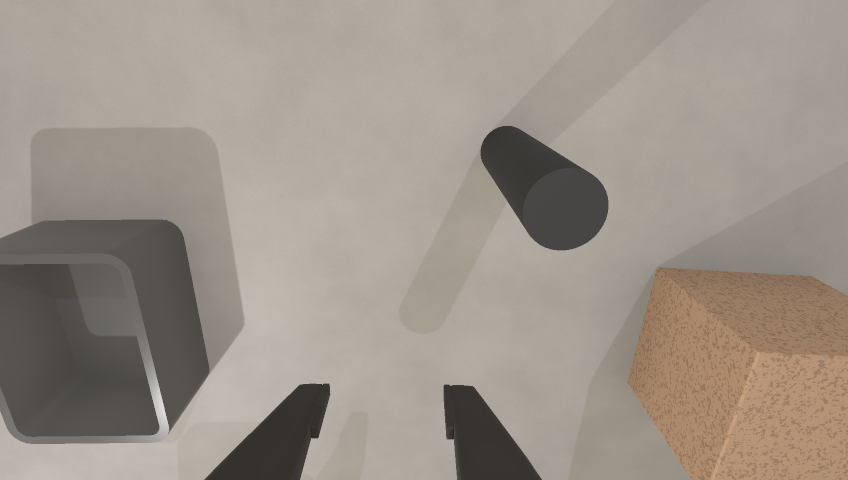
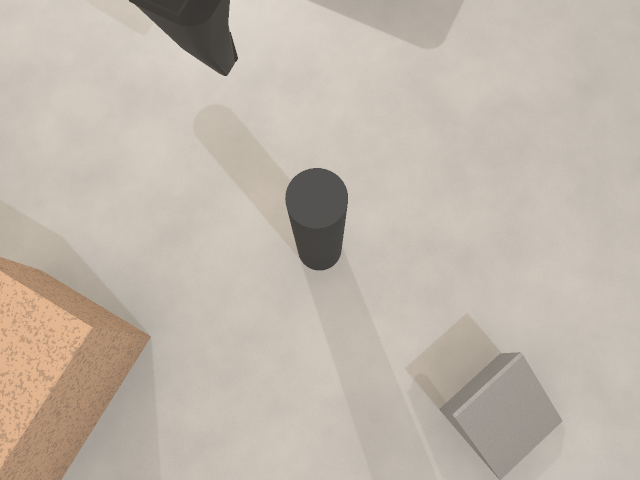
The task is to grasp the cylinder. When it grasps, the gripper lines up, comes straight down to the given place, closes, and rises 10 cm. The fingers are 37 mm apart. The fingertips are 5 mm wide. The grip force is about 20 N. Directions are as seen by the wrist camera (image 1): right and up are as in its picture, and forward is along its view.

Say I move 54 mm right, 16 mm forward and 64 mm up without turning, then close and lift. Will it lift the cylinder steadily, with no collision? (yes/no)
yes

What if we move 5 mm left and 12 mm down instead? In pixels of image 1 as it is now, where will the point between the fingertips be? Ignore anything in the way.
(373, 425)

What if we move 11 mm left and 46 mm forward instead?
(369, 354)
